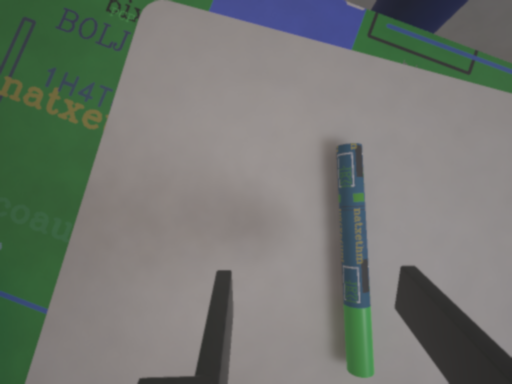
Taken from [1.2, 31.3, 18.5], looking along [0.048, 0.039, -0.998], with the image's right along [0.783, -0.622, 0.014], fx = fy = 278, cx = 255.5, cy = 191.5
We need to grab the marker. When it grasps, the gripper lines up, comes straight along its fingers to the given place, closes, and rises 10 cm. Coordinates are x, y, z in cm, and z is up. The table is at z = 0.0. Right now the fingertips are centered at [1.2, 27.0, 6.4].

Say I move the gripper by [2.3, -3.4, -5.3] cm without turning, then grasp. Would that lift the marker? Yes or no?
Yes
